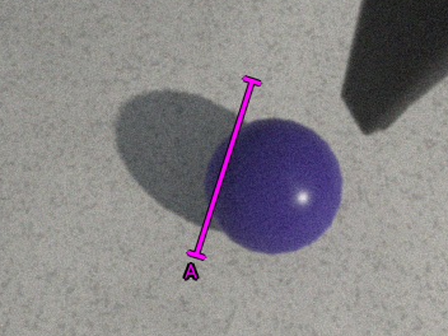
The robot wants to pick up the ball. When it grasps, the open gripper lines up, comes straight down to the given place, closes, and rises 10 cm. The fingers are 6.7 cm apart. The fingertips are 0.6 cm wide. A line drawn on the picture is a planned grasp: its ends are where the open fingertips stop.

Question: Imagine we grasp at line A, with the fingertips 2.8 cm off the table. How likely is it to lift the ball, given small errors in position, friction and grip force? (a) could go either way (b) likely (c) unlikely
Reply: c
